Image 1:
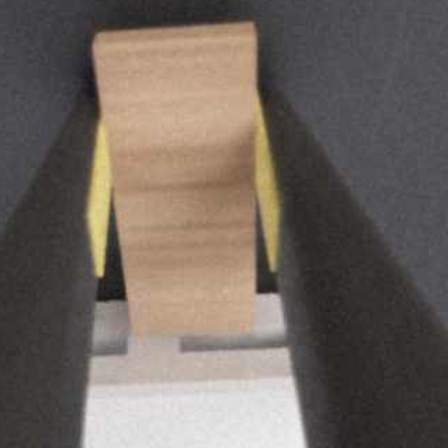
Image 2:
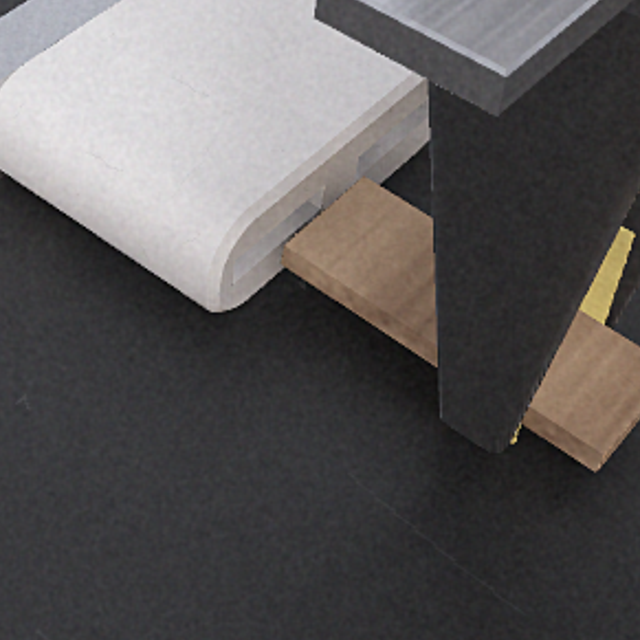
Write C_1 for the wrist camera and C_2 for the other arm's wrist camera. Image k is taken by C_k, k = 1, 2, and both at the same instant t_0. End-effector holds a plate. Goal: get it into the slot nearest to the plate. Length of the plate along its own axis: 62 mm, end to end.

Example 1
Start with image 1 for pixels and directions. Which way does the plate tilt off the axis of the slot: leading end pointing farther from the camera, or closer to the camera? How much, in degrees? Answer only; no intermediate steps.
Closer, 2 deg

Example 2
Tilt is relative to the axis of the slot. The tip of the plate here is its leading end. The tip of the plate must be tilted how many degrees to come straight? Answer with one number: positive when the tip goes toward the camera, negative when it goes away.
-2°

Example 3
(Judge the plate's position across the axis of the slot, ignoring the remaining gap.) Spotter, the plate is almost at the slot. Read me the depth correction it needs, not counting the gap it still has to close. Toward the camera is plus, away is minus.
+1 mm

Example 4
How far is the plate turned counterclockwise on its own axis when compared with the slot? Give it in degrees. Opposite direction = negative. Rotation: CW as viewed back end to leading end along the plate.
-1

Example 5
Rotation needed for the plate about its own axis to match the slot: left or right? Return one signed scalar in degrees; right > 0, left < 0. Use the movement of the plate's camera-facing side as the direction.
1

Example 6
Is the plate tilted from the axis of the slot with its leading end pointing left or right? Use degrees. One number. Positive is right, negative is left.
1
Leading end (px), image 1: (193, 326)
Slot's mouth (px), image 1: (242, 337)
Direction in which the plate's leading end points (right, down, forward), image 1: [0.08, 0.83, 0.54]
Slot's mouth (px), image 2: (279, 234)
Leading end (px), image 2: (322, 218)
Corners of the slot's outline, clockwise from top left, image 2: (235, 261), (324, 185), (320, 209), (232, 284)
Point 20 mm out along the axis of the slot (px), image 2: (374, 294)
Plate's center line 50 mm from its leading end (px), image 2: (570, 377)
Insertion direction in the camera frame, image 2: [-0.75, -0.49, 0.44]
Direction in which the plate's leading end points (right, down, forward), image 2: [-0.76, -0.51, 0.40]
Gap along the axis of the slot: 2 mm
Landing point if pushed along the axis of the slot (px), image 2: (311, 211)
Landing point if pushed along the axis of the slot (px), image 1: (193, 334)
